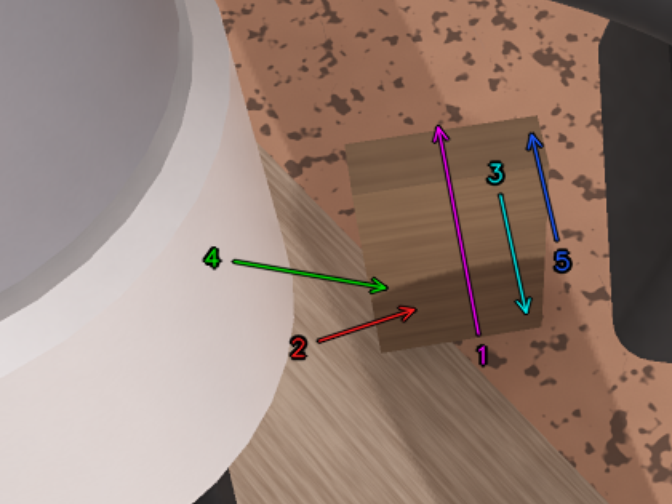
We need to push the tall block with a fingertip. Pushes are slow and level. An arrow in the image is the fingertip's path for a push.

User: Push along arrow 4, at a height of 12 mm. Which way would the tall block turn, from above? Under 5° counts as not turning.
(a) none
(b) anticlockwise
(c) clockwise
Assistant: a

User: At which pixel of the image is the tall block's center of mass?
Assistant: (452, 244)
